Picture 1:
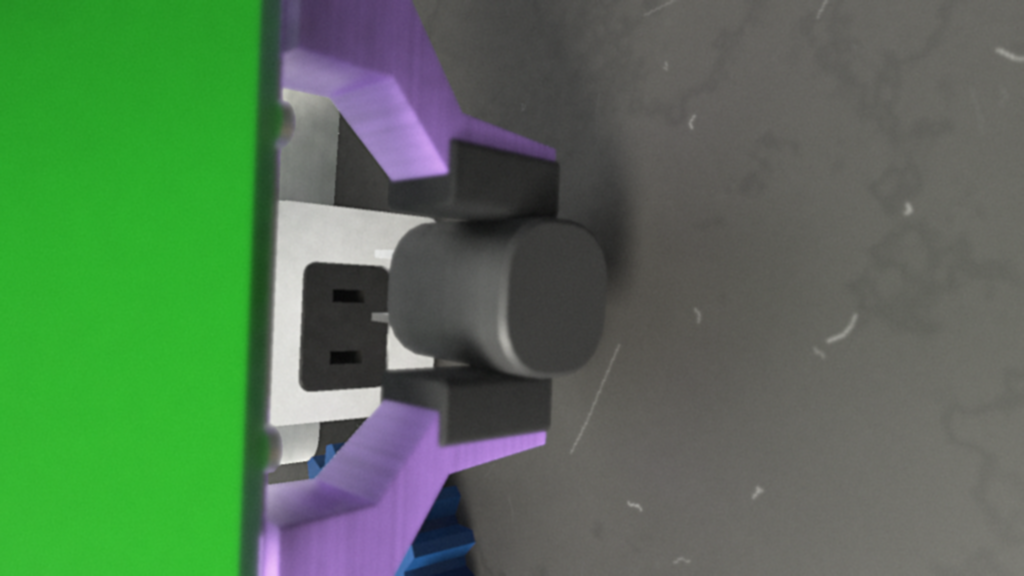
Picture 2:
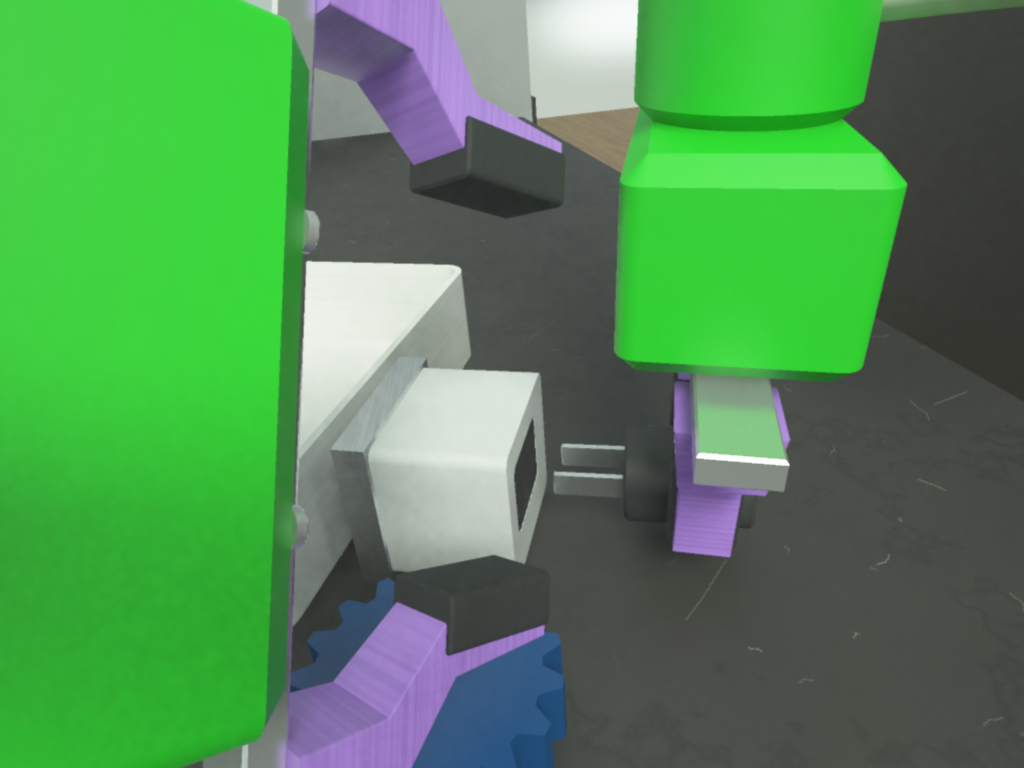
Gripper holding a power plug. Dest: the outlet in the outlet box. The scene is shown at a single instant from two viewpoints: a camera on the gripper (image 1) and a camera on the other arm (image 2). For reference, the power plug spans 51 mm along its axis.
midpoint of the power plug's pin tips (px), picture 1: (386, 285)
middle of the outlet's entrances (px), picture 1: (347, 326)
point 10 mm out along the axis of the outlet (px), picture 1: (373, 330)
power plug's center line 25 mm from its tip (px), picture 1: (458, 291)
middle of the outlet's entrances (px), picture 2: (526, 473)
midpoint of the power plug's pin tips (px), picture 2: (557, 468)
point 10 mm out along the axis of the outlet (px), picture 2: (564, 475)
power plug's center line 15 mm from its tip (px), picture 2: (612, 470)
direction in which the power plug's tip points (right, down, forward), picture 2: [-0.97, -0.02, 0.25]
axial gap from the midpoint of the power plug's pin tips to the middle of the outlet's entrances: 6.6 mm
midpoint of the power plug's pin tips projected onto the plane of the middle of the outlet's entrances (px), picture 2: (534, 466)
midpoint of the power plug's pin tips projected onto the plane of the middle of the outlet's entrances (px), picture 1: (368, 284)
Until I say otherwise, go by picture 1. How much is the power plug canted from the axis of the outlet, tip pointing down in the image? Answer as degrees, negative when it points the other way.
-1
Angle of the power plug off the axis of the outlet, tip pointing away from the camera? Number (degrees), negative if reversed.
2
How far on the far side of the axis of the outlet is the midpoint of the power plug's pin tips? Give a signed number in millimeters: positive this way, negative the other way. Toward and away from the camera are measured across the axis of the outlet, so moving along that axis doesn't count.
4.1
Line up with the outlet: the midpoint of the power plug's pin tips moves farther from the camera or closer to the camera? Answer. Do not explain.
closer
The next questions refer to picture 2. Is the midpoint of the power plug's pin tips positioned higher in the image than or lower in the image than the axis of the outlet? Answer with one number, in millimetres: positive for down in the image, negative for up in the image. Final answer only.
-1.9
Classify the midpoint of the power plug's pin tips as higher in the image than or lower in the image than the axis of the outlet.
higher
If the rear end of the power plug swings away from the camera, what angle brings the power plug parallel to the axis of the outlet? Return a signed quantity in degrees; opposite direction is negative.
2
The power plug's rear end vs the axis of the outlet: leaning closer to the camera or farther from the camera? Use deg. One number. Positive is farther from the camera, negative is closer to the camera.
-2
